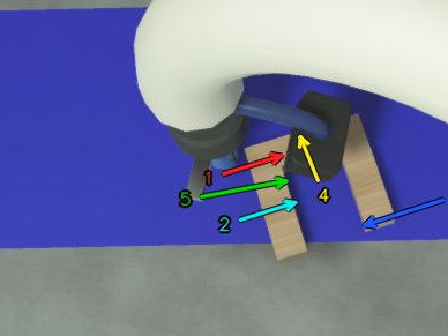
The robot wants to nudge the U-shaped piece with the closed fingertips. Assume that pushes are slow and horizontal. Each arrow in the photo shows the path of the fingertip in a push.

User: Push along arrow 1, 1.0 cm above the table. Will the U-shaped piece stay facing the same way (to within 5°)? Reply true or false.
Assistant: false
